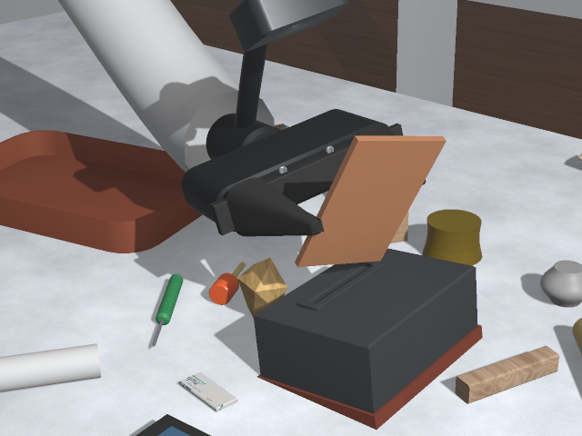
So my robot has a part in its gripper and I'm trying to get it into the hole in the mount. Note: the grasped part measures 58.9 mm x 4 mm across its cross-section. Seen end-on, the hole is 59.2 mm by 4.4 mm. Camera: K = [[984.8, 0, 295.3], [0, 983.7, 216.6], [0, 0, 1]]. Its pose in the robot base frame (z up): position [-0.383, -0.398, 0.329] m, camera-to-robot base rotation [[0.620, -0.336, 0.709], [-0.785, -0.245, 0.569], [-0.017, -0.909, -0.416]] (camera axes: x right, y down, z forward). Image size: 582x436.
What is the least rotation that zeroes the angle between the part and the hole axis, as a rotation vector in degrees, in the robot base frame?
[-31, -2, 0]

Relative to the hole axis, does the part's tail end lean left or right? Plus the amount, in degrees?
right, 24.8°

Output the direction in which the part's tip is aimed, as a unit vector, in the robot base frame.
[-0.03, 0.42, -0.91]

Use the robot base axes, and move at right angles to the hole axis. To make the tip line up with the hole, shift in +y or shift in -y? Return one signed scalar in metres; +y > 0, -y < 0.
-0.002

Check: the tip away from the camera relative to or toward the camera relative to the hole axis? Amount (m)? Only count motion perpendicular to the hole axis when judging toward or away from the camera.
0.000 m

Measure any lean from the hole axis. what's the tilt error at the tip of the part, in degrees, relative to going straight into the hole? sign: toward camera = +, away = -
-18.6°

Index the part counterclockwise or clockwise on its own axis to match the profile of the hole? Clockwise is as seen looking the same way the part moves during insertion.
counterclockwise

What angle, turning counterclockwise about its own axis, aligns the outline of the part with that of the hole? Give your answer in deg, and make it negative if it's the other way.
23.7

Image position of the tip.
(338, 261)

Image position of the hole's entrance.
(343, 282)

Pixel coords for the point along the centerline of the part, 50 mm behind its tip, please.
(370, 198)

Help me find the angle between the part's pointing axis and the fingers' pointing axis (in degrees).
118.3°

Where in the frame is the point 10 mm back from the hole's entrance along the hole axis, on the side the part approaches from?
(341, 266)

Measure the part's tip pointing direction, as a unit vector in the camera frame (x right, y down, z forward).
[-0.33, 0.73, 0.59]

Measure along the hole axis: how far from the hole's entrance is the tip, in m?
0.013 m

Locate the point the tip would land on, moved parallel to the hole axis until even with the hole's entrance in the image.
(340, 282)
